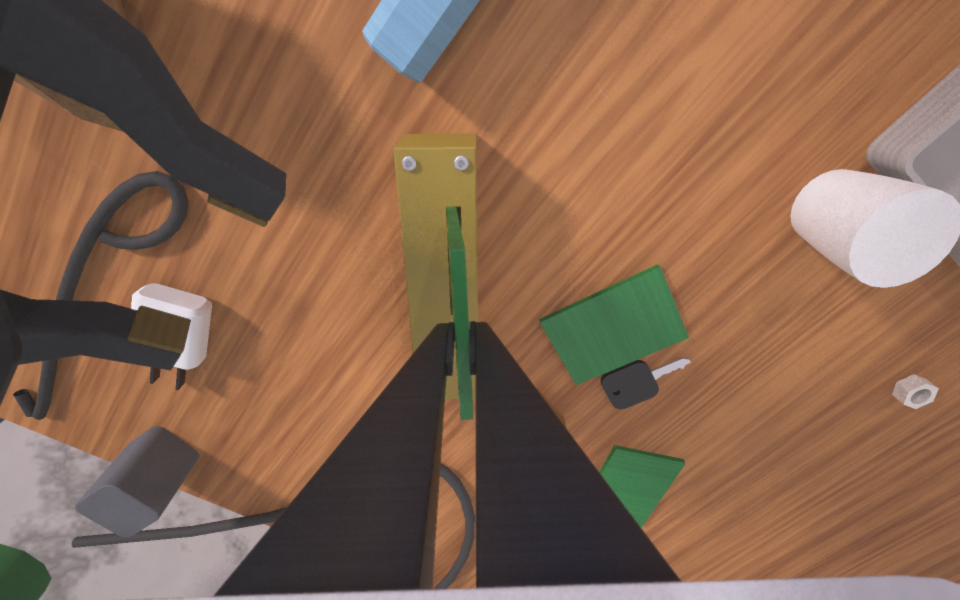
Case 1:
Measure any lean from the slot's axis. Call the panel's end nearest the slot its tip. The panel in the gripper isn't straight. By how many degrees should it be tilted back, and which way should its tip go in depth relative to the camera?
9°, tip toward the camera
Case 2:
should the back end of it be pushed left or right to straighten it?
left
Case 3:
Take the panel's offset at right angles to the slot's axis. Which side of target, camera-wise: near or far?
Near.
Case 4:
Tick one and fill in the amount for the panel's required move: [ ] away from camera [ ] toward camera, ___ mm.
Away from camera, 5.2 mm
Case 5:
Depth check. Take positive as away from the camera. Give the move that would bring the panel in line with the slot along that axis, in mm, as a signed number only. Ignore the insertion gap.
+5.2
